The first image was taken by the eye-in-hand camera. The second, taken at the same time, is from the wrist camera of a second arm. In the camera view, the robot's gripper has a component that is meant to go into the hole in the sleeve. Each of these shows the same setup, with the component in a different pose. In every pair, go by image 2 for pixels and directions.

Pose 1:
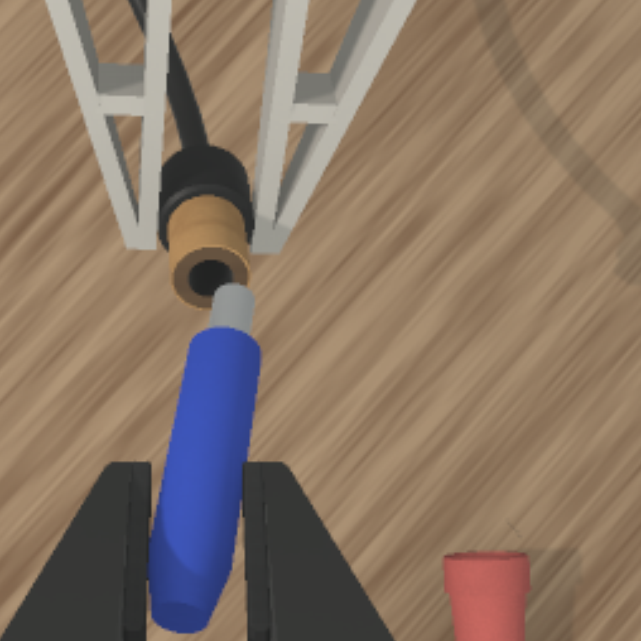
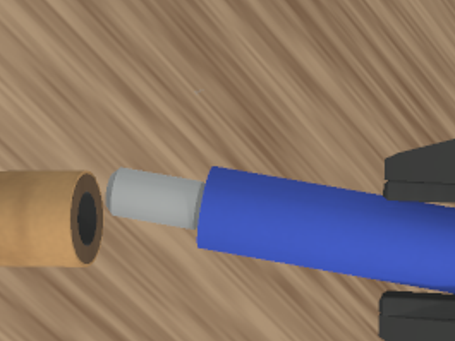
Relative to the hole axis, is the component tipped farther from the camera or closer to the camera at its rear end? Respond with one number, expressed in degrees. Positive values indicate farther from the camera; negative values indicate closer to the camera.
7

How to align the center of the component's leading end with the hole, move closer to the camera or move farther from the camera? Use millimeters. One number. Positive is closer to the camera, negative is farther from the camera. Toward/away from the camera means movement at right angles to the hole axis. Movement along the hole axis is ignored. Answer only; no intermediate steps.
0.9
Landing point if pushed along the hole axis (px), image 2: [89, 190]
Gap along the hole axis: 2.4 mm

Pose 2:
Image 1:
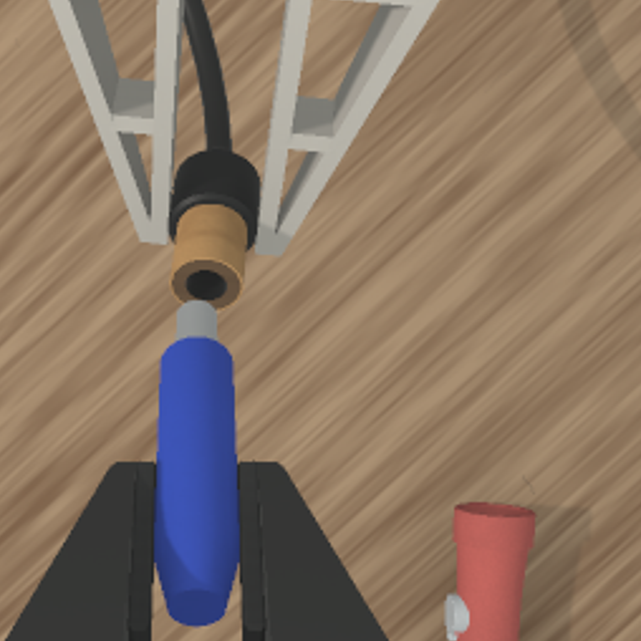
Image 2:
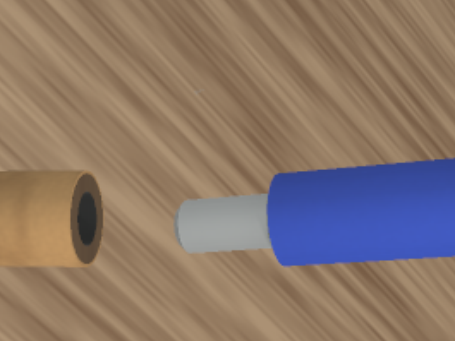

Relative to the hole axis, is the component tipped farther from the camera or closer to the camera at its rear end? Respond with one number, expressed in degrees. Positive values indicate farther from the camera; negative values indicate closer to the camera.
-8

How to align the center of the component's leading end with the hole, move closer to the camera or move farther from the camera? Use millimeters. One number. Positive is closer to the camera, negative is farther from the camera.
-6.9
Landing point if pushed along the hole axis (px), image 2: [63, 226]
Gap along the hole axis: 12.8 mm

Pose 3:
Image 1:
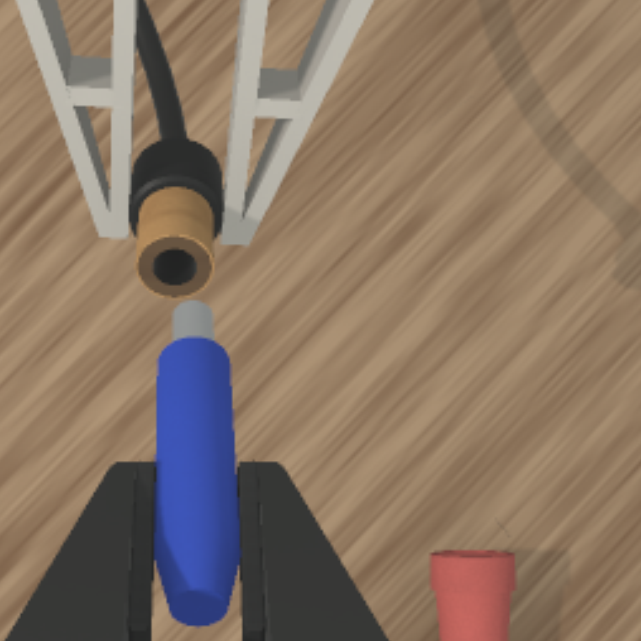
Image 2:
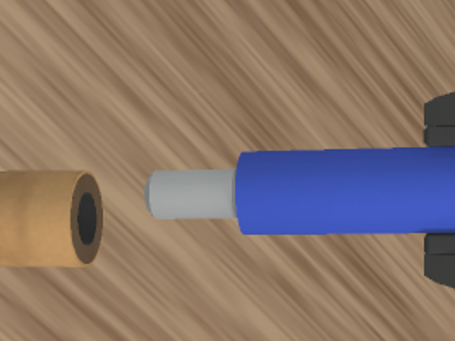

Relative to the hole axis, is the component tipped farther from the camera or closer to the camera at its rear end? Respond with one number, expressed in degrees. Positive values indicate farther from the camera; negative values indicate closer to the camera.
0

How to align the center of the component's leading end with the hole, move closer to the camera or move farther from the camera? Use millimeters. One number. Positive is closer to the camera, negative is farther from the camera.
2.9
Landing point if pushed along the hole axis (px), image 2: [96, 195]
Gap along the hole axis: 6.4 mm

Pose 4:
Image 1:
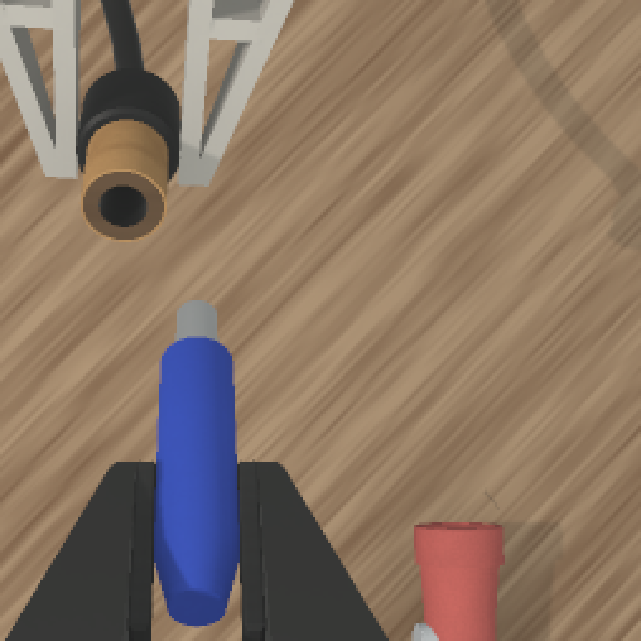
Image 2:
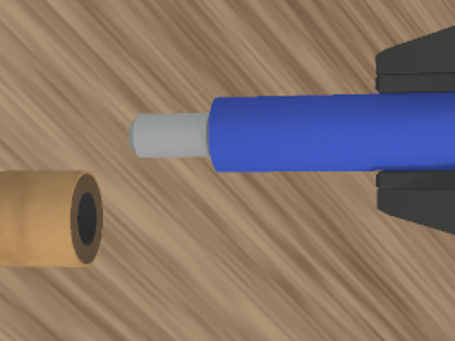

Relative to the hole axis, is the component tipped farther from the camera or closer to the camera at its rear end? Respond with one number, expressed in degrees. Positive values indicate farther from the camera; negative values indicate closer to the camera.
-1

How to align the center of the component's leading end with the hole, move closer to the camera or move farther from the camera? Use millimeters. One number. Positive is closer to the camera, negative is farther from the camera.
16.5
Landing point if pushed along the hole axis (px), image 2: [132, 136]
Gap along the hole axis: 0.2 mm
